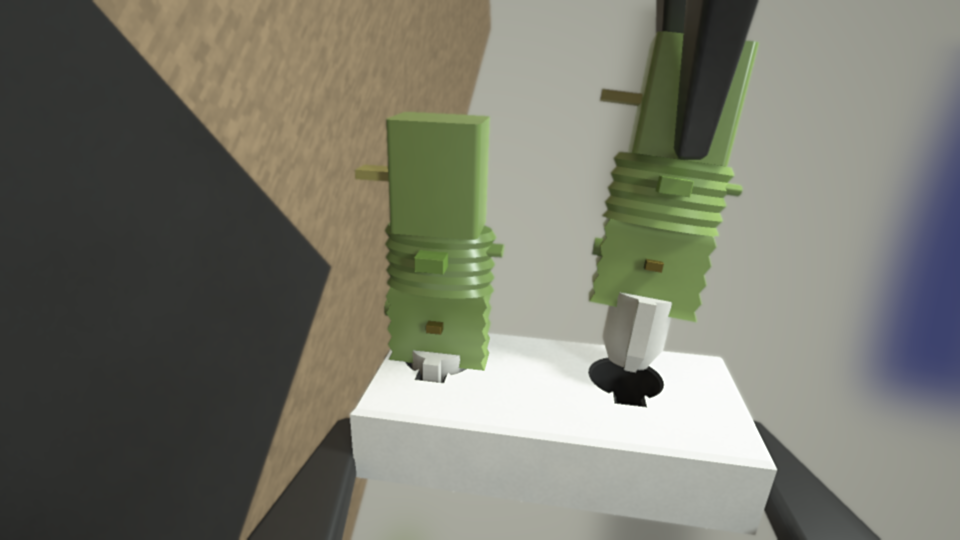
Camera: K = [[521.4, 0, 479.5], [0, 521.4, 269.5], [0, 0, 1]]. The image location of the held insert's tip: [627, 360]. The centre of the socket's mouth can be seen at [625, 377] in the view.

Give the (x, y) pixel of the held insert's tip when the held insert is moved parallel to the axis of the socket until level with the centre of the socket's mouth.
[625, 372]
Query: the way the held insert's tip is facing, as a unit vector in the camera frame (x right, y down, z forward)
[-0.14, 0.96, 0.24]
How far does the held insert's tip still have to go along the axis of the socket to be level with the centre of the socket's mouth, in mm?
3 mm
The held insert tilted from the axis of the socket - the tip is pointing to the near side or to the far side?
Near side
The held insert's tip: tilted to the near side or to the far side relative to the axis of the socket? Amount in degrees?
Near side, 11 deg
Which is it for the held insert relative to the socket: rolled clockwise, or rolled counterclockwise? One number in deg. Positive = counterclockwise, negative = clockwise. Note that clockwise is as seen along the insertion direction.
-4
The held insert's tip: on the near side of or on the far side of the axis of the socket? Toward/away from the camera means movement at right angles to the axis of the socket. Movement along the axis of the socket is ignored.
Far side
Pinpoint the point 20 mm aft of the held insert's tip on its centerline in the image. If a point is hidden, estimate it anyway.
[649, 269]
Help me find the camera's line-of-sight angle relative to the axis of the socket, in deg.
57 deg
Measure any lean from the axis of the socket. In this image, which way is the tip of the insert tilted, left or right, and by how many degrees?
Left, 3 degrees
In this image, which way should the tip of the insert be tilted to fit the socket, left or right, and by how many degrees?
Right, 3 degrees
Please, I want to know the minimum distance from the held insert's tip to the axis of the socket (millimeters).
2 mm
